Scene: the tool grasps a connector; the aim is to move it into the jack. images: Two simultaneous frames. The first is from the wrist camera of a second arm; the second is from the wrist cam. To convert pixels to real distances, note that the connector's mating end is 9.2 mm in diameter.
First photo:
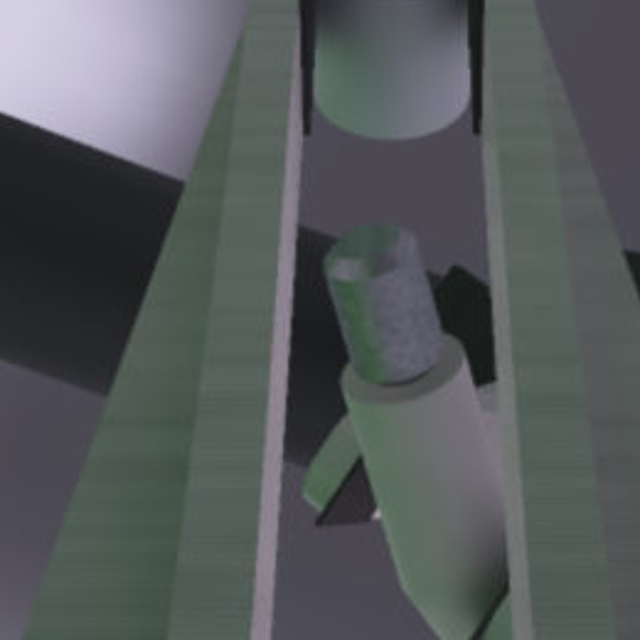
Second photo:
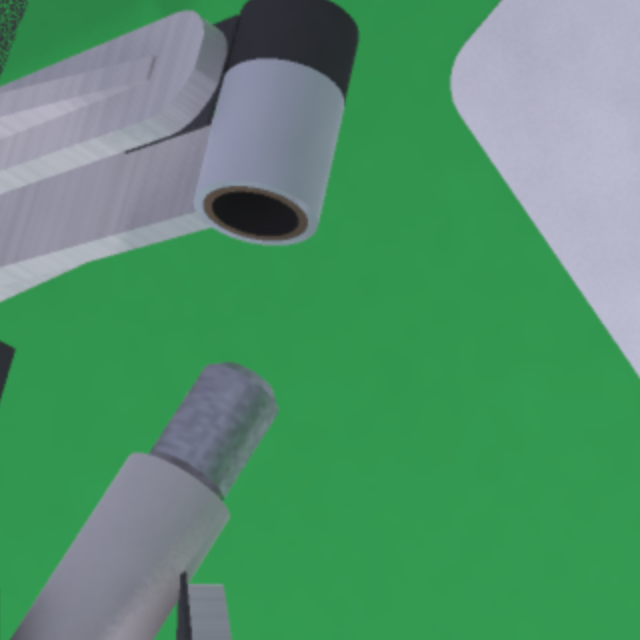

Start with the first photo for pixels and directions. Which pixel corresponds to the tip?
(366, 241)

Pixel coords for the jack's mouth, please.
(392, 90)

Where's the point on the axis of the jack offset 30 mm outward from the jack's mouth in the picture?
(392, 342)

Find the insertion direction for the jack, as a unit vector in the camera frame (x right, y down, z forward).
[0.00, -0.86, -0.51]

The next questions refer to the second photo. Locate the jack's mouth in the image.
(255, 214)

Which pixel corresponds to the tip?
(247, 380)

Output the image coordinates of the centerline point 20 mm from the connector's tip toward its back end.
(148, 535)

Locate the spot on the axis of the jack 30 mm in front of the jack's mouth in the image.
(195, 468)

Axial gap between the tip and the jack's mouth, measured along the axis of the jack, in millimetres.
19 mm

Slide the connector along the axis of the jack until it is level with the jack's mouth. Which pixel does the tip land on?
(284, 219)

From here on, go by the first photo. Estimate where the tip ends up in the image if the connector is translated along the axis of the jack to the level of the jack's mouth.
(365, 76)

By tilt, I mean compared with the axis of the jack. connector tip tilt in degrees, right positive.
-14

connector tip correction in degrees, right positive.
14

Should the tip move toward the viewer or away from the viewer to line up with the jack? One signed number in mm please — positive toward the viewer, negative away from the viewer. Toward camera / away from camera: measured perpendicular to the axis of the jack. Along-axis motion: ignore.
+2

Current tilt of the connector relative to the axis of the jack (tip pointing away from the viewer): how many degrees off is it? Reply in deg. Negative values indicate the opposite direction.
+12

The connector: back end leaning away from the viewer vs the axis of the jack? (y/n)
no

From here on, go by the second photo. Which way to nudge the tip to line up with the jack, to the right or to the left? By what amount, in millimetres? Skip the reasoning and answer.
3 mm left

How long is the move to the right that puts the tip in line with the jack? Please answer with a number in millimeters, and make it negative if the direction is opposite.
-3

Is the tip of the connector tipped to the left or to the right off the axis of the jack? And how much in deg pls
18 deg right

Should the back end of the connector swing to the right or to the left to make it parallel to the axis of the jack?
right
